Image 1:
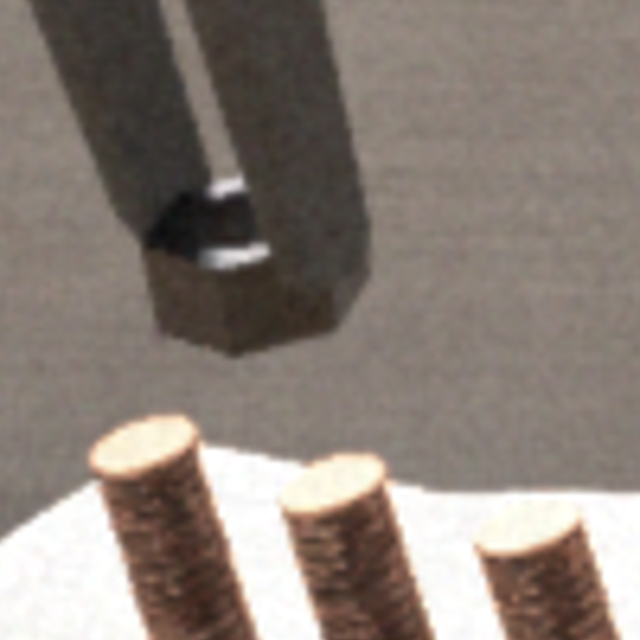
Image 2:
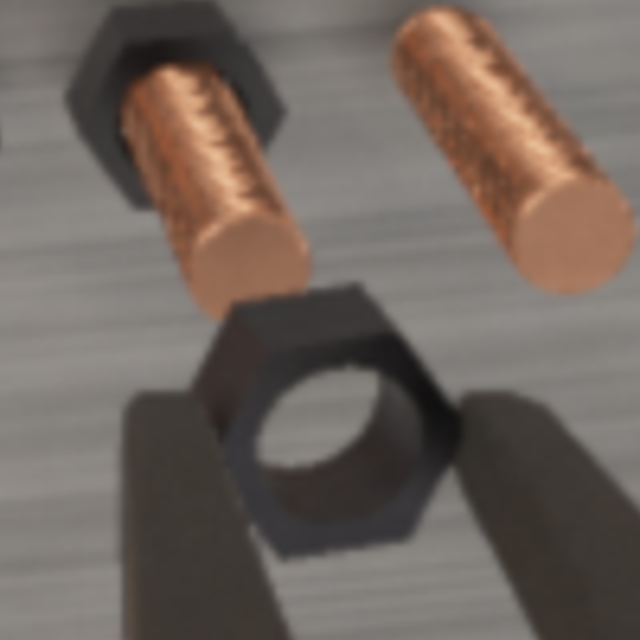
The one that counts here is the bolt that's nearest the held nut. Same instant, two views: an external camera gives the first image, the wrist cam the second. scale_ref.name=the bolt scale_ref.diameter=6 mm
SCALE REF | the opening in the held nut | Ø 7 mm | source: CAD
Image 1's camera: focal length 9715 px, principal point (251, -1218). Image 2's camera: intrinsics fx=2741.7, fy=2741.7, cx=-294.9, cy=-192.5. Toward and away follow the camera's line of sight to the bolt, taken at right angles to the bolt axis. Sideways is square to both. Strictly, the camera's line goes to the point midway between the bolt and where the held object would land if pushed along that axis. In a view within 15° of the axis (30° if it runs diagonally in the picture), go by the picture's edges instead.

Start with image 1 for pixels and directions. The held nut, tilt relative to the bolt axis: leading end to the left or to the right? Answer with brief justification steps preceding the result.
Leading end at (265, 309)
10 mm back along its center line: (229, 128)
If it were straight, that would be at (208, 129)
The difference has a component of 19.7 px to the right
At about 20.18 px/mm, that's 19.7 / 20.18 = 1.0 mm
Its rear end leans asin(1.0 / 10) = 6° that way, so its leading end points to the left
Answer: left
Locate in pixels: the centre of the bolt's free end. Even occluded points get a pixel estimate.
(330, 482)
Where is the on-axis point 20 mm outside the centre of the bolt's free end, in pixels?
(217, 123)
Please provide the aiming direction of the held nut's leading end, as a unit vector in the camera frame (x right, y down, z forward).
[0.18, 0.94, 0.29]
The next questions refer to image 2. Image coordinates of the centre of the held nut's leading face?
(298, 391)
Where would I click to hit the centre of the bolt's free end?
(249, 271)
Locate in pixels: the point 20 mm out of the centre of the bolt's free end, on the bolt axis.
(355, 507)
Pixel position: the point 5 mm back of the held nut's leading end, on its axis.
(339, 446)
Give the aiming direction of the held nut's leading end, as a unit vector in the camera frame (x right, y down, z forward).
[-0.12, -0.25, 0.96]
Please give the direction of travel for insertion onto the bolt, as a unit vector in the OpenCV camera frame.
[-0.02, -0.30, 0.95]
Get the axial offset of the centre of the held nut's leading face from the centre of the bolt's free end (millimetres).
10.0 mm
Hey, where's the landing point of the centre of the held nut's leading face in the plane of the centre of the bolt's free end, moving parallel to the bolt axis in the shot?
(250, 283)
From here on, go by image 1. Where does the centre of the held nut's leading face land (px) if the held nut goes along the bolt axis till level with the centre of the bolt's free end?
(321, 487)
